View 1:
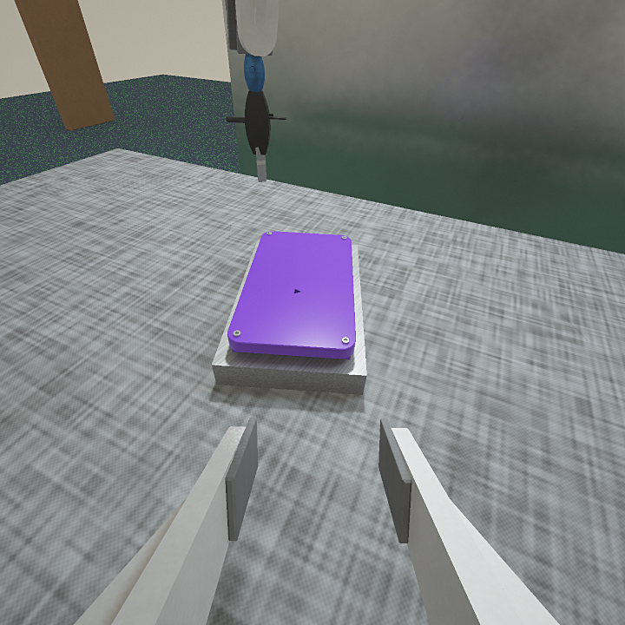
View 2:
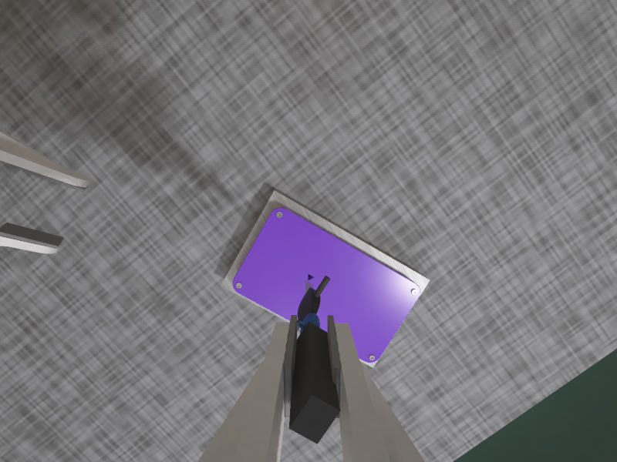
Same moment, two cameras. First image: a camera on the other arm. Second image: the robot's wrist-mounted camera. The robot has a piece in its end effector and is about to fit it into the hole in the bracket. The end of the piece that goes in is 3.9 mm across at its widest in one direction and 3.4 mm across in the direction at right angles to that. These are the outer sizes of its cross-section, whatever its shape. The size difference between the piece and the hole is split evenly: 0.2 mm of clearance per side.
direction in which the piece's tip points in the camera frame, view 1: [-0.03, 0.75, 0.66]
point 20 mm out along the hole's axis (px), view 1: [296, 262]
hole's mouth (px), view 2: [310, 277]
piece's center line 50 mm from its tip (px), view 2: [311, 347]
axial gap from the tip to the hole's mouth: 68.3 mm
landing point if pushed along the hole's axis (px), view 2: [306, 251]
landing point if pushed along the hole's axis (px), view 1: [269, 301]
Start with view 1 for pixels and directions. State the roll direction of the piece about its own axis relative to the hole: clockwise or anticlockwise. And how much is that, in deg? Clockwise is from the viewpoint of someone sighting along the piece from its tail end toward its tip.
Unclear from this view: probably between 29° clockwise and 12° anticlockwise. A closer look or another angle would help.
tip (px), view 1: [261, 181]
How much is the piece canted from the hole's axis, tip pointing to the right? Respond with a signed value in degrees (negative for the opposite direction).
0
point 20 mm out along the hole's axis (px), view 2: [310, 287]
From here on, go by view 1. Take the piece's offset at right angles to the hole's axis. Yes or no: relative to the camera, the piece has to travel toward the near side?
No
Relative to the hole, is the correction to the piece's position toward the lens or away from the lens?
Away from the lens
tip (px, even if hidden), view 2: [307, 284]
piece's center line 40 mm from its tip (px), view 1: [254, 70]
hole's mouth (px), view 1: [296, 291]
